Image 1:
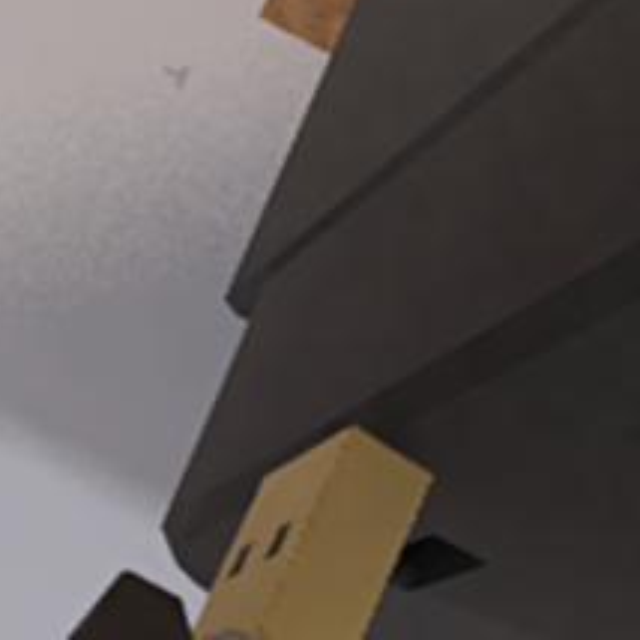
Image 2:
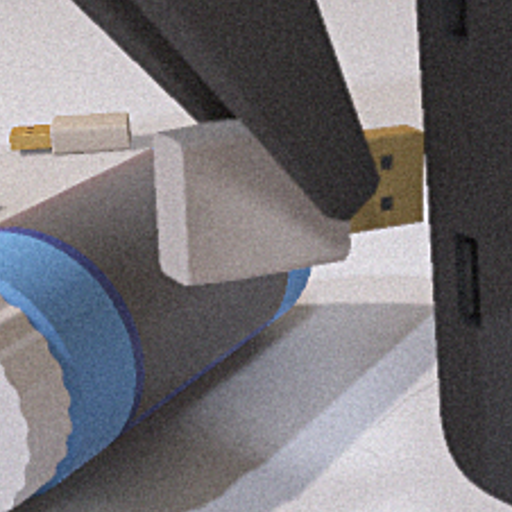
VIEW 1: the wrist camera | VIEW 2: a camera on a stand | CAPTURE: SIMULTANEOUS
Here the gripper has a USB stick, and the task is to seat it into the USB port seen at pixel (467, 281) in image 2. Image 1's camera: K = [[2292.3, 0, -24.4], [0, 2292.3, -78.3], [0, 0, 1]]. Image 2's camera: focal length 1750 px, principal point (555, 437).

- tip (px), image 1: (346, 473)
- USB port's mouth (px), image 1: (407, 558)
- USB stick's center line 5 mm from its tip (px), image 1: (305, 562)
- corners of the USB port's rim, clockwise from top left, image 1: (331, 553), (408, 520), (491, 564), (406, 593)
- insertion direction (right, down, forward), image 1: [0.43, -0.80, 0.43]
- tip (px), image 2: (415, 173)
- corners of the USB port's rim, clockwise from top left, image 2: (454, 231), (477, 239), (481, 330), (458, 321)
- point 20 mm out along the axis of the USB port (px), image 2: (339, 319)
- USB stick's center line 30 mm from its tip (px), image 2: (202, 204)
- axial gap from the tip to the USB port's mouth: 1 mm
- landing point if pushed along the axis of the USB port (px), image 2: (424, 171)
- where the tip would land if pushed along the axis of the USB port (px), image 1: (357, 446)

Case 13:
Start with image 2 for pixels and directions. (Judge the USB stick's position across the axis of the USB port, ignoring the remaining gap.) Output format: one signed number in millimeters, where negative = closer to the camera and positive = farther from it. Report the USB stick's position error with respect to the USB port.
3

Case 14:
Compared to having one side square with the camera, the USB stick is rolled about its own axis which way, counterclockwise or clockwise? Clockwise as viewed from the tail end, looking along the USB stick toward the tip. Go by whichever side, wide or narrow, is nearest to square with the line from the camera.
clockwise

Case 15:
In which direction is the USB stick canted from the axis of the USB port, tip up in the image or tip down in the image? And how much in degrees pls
down, 5°

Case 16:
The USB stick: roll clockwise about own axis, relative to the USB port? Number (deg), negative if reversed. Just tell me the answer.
2

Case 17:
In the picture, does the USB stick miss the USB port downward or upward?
It misses upward in the picture.

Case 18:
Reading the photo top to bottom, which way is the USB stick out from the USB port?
Toward the top

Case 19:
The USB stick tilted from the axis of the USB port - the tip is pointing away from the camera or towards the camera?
towards

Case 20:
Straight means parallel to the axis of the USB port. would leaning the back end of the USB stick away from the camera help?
no
